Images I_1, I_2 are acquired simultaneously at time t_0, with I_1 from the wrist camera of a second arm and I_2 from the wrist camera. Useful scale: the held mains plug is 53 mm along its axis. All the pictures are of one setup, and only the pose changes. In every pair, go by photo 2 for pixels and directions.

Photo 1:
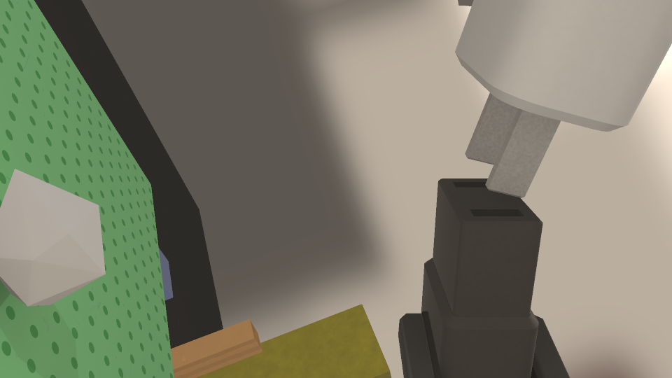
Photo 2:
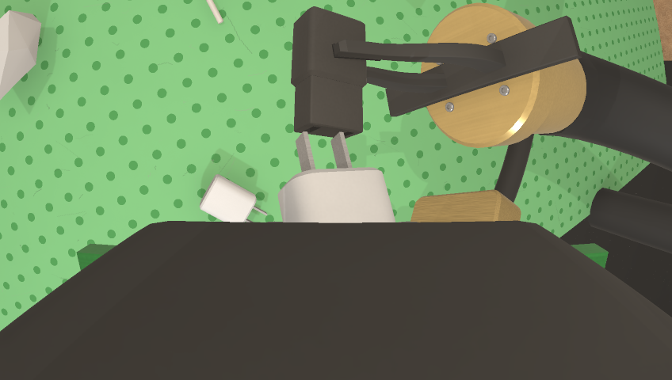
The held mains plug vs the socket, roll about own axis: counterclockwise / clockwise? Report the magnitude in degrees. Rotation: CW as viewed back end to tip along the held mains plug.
3 deg counterclockwise
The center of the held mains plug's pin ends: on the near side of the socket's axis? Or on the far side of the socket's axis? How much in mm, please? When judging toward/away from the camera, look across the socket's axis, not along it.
4 mm to the near side
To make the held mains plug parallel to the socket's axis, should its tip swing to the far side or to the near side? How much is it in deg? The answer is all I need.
11 deg to the near side
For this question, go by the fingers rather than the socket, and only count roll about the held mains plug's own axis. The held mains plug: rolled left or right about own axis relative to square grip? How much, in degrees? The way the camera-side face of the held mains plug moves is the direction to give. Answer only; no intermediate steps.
28 deg right

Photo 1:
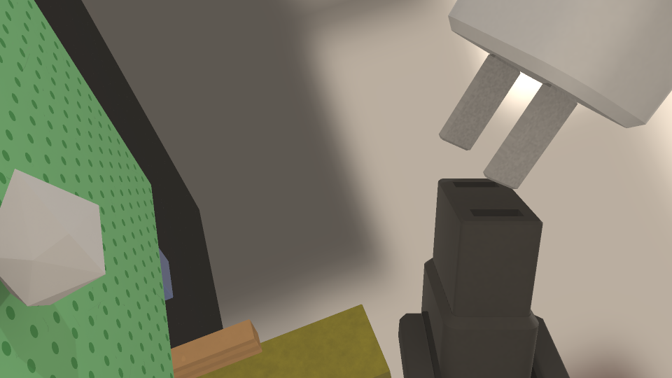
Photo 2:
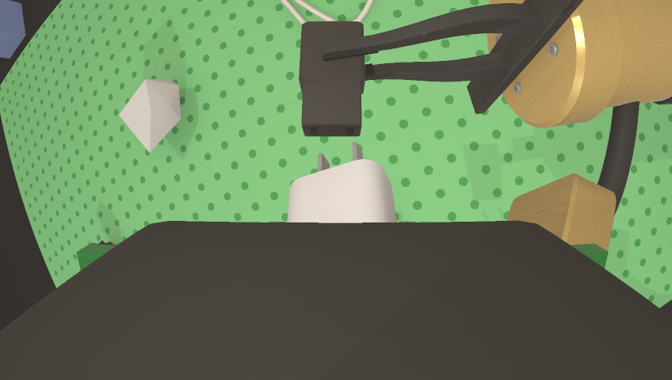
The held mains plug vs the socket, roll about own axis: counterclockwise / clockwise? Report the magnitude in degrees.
23 deg counterclockwise
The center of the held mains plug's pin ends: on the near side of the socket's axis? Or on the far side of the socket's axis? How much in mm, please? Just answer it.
3 mm to the far side
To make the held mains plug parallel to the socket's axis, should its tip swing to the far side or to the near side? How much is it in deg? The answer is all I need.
28 deg to the near side
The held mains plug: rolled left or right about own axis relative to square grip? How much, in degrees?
24 deg left

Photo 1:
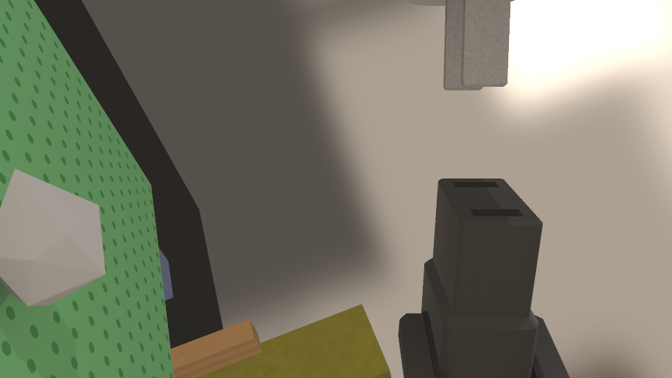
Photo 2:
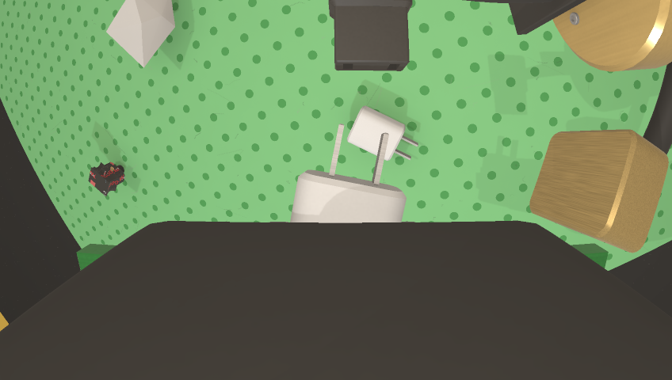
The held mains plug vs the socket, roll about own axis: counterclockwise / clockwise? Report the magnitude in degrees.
0 deg
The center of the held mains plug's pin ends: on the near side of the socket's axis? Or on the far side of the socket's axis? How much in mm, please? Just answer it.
3 mm to the far side
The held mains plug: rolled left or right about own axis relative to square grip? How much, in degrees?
0 deg

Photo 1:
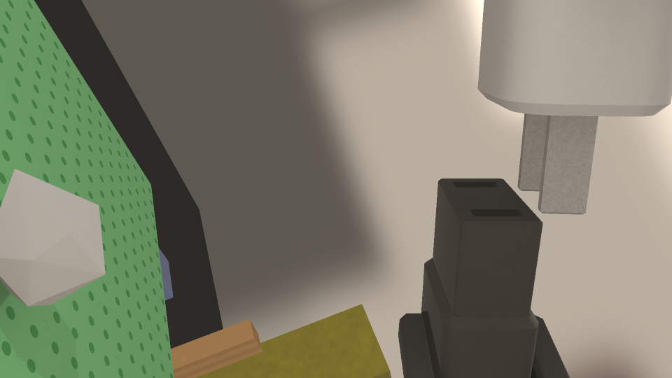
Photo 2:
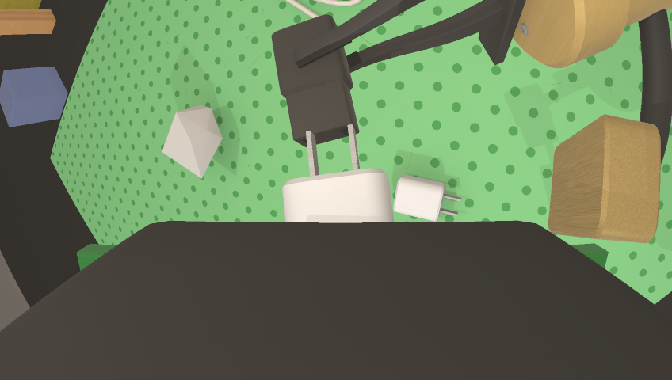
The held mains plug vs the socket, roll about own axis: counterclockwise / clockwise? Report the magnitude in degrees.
5 deg clockwise
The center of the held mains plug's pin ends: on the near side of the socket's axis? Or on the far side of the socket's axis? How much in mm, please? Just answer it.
9 mm to the near side
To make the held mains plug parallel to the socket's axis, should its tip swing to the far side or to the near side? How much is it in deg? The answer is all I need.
1 deg to the far side
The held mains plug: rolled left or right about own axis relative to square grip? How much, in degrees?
9 deg left

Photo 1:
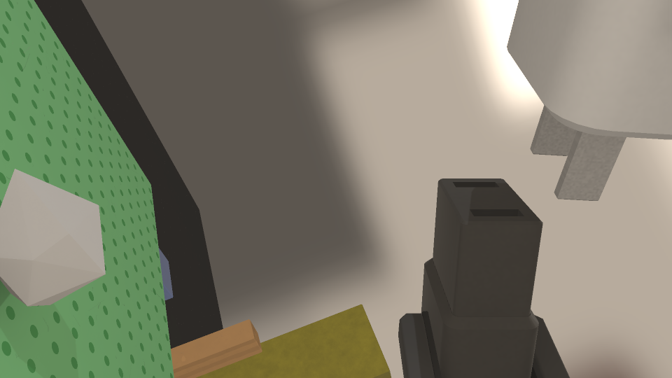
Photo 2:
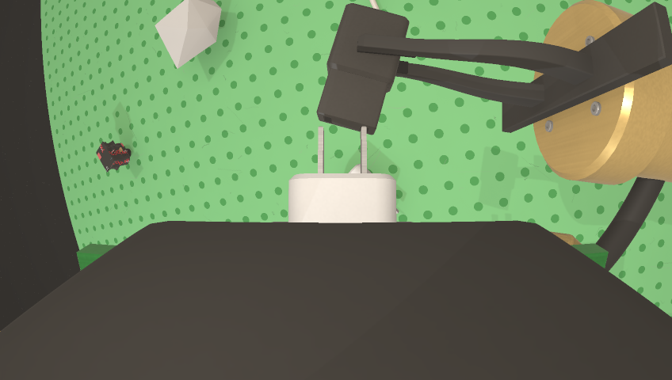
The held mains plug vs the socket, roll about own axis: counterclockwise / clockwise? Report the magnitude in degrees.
0 deg
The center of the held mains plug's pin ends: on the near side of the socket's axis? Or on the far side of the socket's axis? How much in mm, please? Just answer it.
12 mm to the near side
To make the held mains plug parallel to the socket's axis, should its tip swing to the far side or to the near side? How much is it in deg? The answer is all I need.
5 deg to the near side
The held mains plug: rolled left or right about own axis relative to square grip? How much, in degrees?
0 deg
